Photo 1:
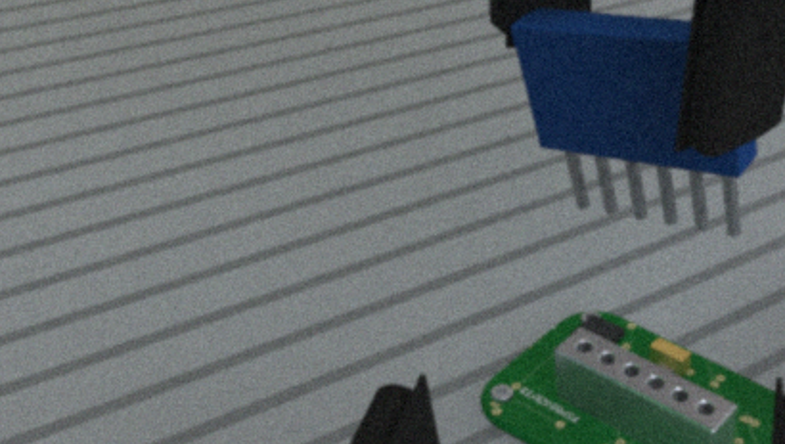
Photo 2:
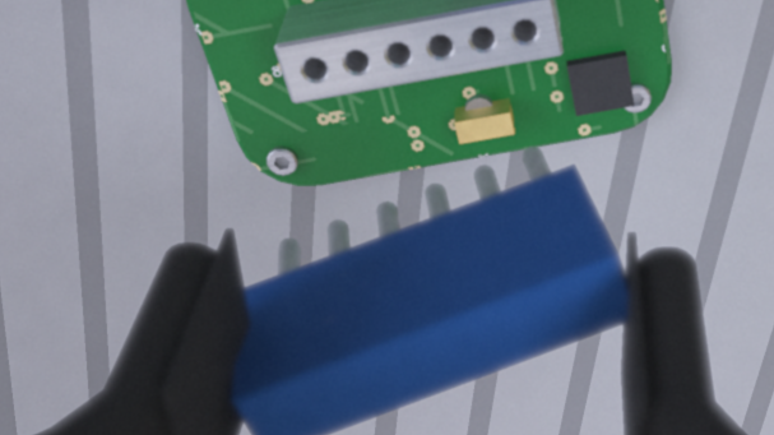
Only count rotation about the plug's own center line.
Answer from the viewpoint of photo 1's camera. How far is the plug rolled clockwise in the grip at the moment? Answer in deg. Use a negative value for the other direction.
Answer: -18
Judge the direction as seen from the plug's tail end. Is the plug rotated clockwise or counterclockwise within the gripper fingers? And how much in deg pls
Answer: Counterclockwise, 18°
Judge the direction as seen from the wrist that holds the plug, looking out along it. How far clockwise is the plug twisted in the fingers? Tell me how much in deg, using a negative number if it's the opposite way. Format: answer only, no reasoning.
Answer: -18
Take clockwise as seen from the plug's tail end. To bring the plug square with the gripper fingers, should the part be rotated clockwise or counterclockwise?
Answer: Clockwise
